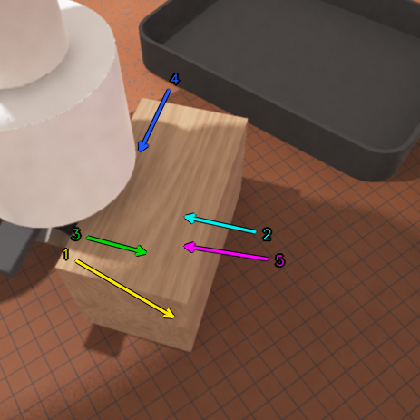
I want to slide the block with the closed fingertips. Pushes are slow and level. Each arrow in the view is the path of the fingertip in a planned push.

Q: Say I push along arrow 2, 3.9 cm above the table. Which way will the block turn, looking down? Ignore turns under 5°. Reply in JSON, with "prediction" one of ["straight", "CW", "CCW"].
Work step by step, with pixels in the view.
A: The push goes from (254, 231) to (186, 217).
In the view, it goes mostly left.
The center of mass is at (165, 221). Projected to the push's height, it's at (165, 215).
The push's line passes through the center of mass.
Pushing left, through the center of mass, slides it with almost no turn.
Answer: {"prediction": "straight"}
